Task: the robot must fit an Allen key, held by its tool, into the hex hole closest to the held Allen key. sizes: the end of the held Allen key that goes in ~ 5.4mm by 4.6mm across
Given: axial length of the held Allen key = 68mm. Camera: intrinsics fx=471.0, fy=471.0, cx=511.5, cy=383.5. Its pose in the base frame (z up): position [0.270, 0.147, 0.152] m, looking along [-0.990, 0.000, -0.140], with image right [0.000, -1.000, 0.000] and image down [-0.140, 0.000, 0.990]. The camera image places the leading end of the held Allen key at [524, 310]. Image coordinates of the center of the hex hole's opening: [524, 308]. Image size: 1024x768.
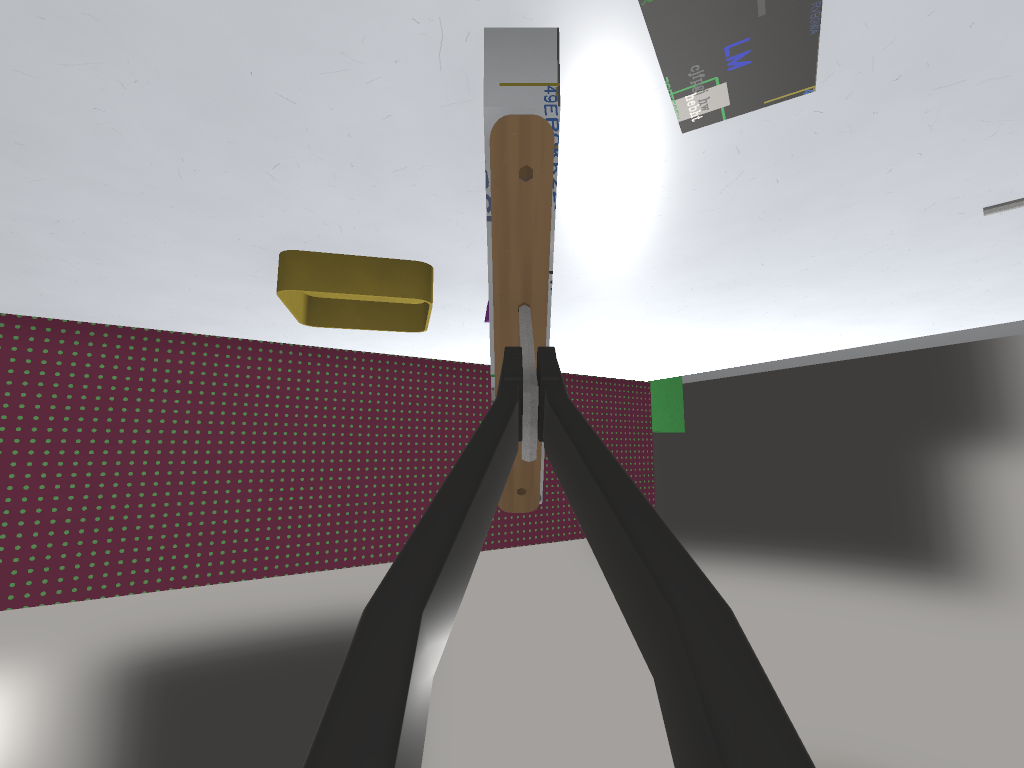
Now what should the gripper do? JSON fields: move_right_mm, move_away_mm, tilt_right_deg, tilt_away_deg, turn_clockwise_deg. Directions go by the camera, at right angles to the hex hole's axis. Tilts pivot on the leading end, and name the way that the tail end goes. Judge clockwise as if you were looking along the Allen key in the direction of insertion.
{"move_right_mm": -0.1, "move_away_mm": 0.0, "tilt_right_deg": 0, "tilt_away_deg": 0, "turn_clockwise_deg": 0}

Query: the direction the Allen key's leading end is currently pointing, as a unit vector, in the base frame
[-0.77, 0.00, -0.63]

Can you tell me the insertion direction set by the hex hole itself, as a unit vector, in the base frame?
[-0.77, 0.00, -0.63]

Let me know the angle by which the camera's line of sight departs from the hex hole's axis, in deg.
22

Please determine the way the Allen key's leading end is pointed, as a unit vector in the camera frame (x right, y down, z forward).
[0.00, -0.52, 0.85]

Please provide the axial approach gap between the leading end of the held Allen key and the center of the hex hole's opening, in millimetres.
2

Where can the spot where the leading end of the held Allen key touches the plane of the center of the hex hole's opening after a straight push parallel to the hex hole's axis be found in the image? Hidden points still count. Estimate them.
[524, 308]
